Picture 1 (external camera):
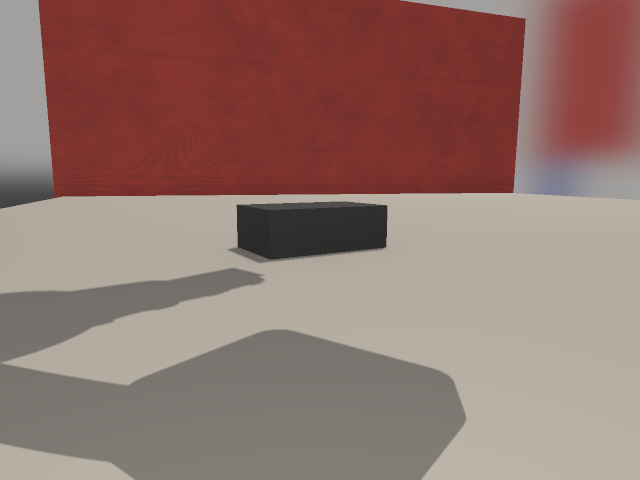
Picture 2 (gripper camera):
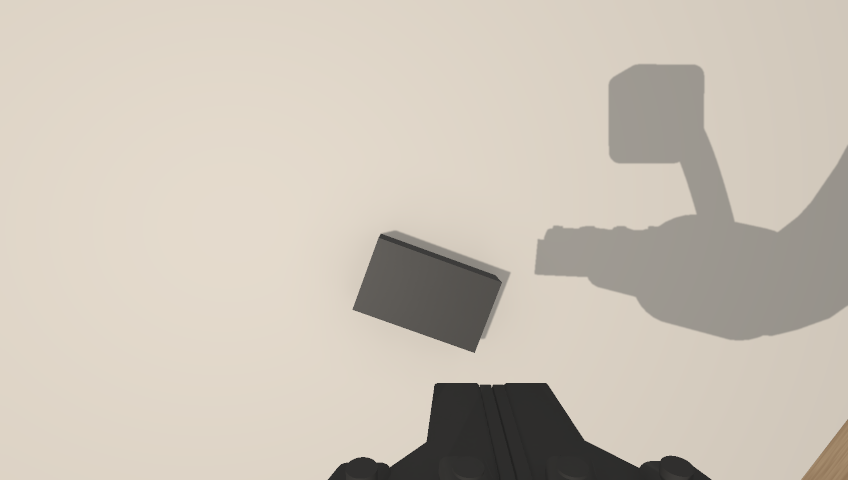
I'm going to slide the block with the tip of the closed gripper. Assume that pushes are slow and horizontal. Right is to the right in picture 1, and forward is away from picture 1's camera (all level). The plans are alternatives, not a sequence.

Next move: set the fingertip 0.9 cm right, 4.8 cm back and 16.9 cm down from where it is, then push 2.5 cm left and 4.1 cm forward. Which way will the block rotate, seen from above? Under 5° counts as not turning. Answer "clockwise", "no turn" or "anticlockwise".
clockwise

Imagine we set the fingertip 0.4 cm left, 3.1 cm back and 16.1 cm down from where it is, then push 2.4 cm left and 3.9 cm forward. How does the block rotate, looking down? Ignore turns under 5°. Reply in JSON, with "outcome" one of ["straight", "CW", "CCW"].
{"outcome": "CW"}

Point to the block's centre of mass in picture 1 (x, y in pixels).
(312, 226)

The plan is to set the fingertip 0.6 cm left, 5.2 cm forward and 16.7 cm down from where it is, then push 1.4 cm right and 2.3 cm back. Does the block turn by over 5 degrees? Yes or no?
Yes

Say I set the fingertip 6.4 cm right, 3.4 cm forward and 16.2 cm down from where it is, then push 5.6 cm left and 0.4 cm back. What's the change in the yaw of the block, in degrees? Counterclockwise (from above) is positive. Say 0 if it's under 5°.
25

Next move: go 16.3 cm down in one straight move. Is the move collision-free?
No

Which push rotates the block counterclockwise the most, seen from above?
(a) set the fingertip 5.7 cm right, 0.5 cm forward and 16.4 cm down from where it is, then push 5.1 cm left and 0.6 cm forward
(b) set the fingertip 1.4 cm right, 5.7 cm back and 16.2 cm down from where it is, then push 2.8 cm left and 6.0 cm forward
(a)
